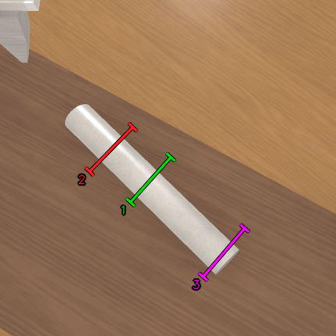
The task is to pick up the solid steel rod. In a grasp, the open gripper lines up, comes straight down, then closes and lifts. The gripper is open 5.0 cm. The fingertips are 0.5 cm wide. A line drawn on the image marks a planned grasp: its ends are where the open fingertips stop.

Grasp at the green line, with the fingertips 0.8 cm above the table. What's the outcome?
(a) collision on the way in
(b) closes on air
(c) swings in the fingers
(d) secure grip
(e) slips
d
